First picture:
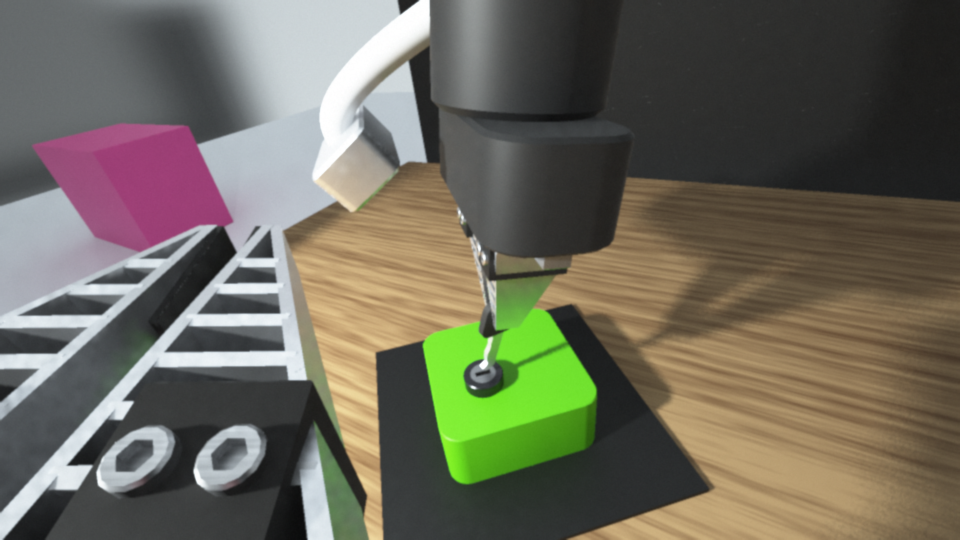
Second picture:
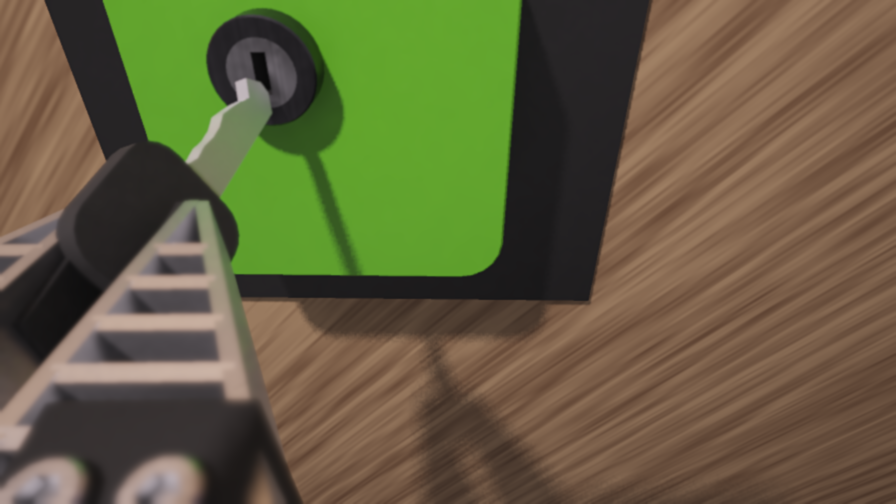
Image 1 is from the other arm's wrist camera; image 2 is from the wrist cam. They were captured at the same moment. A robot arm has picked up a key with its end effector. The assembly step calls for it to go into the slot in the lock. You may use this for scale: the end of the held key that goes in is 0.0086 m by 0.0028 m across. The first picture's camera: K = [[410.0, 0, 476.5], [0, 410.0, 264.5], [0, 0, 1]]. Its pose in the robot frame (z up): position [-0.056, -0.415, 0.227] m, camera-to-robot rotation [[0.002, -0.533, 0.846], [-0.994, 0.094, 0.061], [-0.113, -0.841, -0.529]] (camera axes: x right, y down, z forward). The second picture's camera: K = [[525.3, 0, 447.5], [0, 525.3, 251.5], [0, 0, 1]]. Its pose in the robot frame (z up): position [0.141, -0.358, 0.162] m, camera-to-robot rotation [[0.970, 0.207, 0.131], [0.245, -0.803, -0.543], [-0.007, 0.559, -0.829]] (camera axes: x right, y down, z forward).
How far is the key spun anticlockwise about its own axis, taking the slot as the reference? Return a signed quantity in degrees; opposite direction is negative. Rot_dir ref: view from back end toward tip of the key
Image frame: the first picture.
22
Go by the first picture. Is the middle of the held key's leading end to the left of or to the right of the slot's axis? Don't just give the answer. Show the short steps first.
Tip at (486, 367), slot at (482, 373)
Gap along the axis ≈ 3.2 mm
Pushed straight in, it lands at (486, 371)
Its miss has a component of 4.0 px to the right
Scale that way ≈ 1.74 px/mm
Offset = 4.0 / 1.74 = 2.3 mm
Answer: right
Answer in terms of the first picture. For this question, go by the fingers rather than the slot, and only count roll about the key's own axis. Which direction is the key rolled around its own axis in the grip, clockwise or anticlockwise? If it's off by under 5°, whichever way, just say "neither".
anticlockwise
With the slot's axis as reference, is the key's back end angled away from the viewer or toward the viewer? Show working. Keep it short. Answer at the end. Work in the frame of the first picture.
Tip at (486, 367)
20 mm back along its center line: (493, 343)
If it were straight, that would be at (482, 342)
The difference has a component of 2.3 px toward the viewer
At about 1.27 px/mm, that's 2.3 / 1.27 = 1.8 mm
Its back end leans asin(1.8 / 20) = 5° that way, so its tip points away from the viewer
Answer: toward
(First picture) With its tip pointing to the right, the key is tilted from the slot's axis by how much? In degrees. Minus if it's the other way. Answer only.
-16
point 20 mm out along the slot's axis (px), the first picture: (479, 347)
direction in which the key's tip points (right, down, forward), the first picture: [-0.17, 0.80, 0.58]
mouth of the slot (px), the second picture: (261, 73)
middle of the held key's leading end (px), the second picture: (259, 89)
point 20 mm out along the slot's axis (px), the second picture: (227, 104)
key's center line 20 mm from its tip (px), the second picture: (218, 149)
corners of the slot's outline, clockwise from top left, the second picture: (250, 51), (265, 52), (272, 95), (258, 94)
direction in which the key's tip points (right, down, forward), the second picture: [0.14, -0.75, 0.65]
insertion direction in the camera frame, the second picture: [0.01, -0.56, 0.83]
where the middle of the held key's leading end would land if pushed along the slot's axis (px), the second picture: (263, 85)
